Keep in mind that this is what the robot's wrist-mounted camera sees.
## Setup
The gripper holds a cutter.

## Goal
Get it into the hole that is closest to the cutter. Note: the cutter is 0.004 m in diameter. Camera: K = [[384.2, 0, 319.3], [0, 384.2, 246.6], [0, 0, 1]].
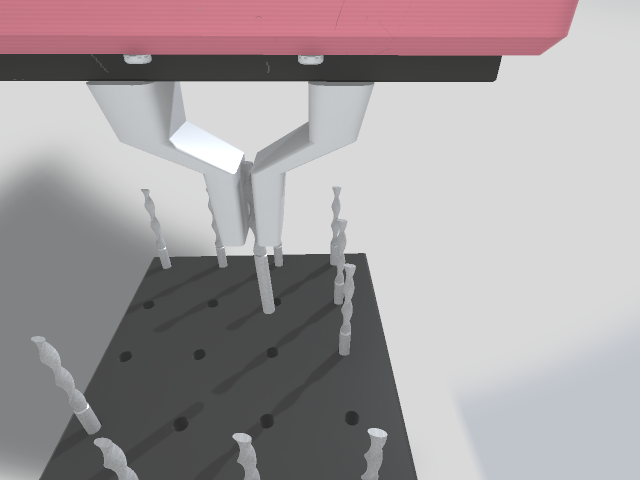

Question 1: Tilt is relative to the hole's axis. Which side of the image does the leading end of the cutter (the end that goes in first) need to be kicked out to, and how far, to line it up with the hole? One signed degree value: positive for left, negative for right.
2°
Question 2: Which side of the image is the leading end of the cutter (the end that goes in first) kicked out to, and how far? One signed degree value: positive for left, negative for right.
-2°
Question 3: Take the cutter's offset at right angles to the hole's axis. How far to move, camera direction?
1 mm toward the camera.
